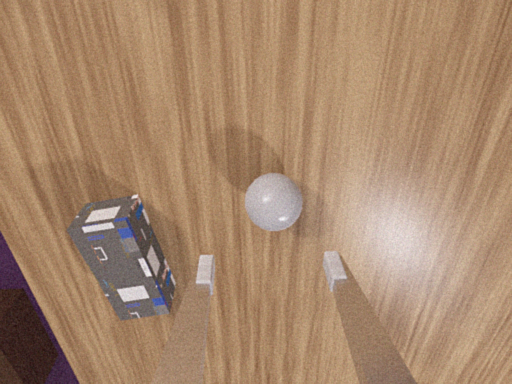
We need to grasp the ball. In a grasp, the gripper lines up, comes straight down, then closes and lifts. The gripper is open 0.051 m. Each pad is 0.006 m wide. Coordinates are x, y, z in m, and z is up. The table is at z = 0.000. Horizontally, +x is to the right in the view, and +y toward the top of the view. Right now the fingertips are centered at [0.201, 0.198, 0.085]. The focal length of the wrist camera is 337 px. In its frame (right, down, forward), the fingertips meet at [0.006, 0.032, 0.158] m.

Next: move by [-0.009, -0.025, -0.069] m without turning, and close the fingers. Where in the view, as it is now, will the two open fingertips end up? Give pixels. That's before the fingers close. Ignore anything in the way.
[211, 217] and [286, 215]

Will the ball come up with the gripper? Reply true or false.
false

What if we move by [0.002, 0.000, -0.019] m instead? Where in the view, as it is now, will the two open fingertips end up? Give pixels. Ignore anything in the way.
[220, 235] and [318, 232]

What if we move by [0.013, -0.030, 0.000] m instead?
[243, 304] and [341, 301]

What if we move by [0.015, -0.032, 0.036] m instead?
[248, 375] and [367, 370]

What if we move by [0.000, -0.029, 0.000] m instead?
[218, 303] and [317, 300]
